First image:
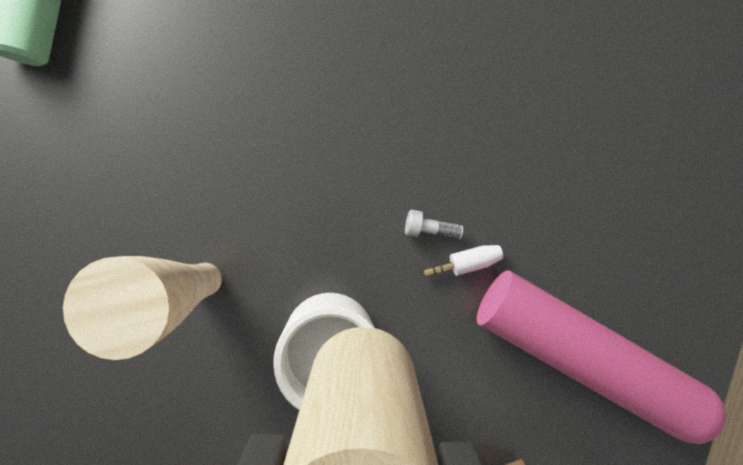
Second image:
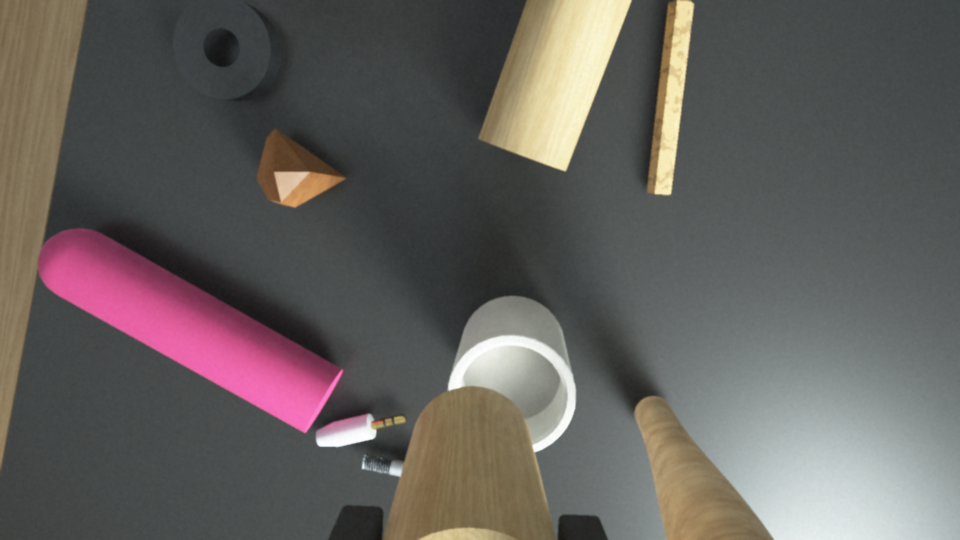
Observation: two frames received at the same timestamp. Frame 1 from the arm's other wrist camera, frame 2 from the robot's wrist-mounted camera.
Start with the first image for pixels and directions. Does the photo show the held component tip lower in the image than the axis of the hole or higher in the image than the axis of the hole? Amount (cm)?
Higher, 0.17 cm

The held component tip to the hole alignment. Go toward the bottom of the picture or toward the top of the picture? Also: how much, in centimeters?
Down, 0.17 cm

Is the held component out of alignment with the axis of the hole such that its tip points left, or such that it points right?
Right

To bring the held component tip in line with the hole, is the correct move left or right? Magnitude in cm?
Left, 1.01 cm

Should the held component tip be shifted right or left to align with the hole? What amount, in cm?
Left, 1.01 cm

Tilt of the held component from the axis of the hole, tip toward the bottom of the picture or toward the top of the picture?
Up
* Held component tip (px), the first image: x=363, y=378
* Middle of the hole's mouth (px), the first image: x=329, y=362
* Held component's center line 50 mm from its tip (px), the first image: x=361, y=459
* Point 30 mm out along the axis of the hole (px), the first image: x=329, y=384
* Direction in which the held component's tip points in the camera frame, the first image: [-0.01, -0.09, 1.00]
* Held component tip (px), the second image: x=471, y=444
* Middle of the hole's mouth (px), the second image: x=511, y=396
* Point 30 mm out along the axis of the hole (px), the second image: x=509, y=440
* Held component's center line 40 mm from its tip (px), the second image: x=470, y=514
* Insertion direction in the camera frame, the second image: [0.06, -0.19, 0.98]
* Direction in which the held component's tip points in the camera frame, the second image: [-0.01, -0.09, 1.00]
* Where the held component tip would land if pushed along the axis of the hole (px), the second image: x=478, y=401
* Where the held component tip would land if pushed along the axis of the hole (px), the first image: x=358, y=357
